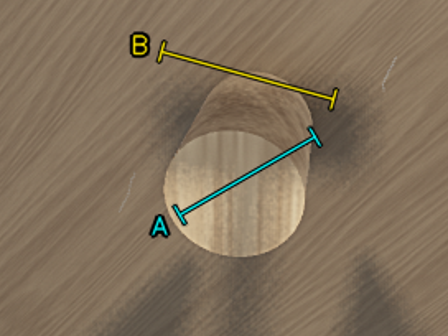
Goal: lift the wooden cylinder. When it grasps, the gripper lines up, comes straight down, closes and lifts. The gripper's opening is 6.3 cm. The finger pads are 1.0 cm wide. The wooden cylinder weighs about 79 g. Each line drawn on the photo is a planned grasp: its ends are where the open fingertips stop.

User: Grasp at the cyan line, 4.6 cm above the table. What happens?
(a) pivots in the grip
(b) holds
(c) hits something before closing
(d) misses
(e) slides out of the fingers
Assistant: b
